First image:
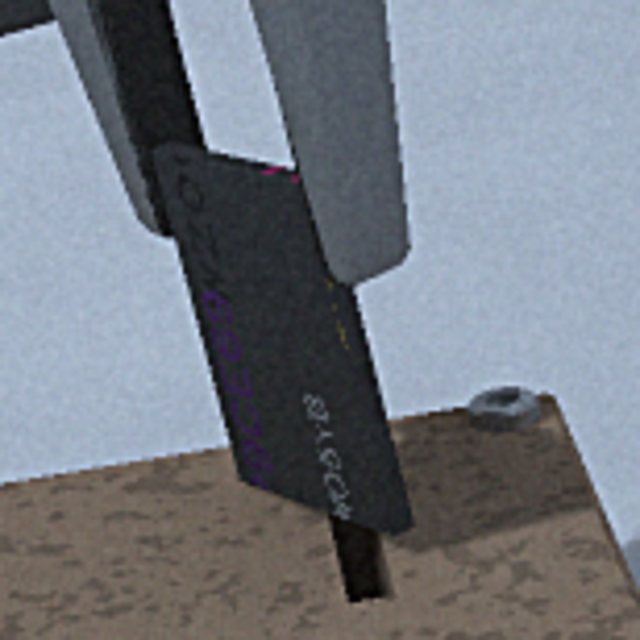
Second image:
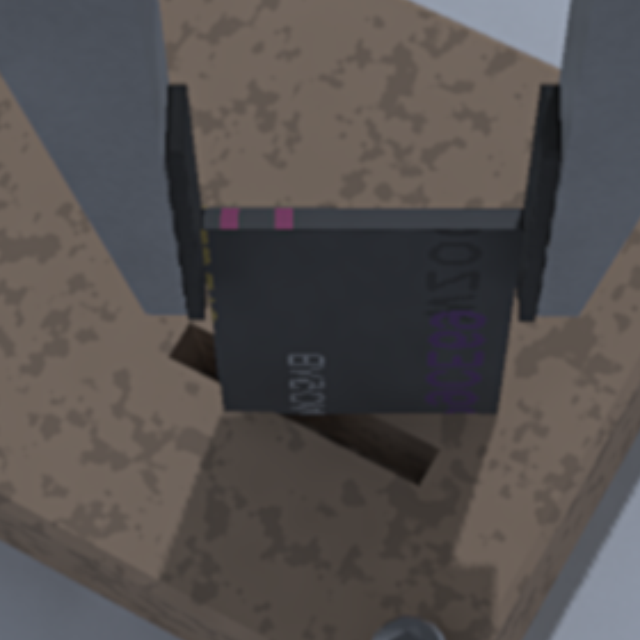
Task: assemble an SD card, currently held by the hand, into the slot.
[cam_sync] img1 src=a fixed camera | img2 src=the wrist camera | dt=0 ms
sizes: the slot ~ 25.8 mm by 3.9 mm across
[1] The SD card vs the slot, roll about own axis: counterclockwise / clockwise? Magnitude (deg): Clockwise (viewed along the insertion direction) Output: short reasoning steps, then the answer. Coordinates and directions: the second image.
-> Across its bottom, its midline runs from (223, 402) to (498, 404)
Matched to the slot, that would run from (243, 343) to (481, 465)
So it's rolled about 29° counterclockwise
Final answer: 29° counterclockwise

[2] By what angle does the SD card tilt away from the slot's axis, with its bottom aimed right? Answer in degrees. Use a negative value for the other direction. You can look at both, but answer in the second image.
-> -5

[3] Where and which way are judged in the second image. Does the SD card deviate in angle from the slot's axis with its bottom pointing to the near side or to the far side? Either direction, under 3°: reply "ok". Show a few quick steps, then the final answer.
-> If it were straight, the SD card would be seen about 20° from end-on
It's seen about 25° from end-on
Its top leans 25 - 20 = 5° to the far side, so its bottom points to the near side
Final answer: near side

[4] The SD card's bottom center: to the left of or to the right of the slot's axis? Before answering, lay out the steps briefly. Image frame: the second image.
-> Bottom at (360, 403), slot at (302, 402)
Gap along the axis ≈ 1.1 mm
Pushed straight in, it lands at (361, 407)
Its miss has a component of 56.1 px right
Scale that way ≈ 11.34 px/mm
Offset = 56.1 / 11.34 = 4.9 mm
Final answer: right

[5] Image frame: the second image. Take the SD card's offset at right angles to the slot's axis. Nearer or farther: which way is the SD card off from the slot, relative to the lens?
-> Nearer

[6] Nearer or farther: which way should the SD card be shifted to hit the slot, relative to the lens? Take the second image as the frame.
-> Farther
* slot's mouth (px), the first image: (356, 535)
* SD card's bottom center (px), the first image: (325, 504)
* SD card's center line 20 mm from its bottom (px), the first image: (269, 292)
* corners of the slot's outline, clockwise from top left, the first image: (319, 479), (363, 472), (395, 595), (348, 604)
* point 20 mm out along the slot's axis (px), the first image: (328, 316)
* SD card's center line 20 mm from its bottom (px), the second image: (361, 295)
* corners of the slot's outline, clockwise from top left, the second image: (189, 321), (441, 449), (419, 486), (167, 357)
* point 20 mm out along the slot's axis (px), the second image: (278, 316)
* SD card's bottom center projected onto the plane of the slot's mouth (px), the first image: (327, 516)
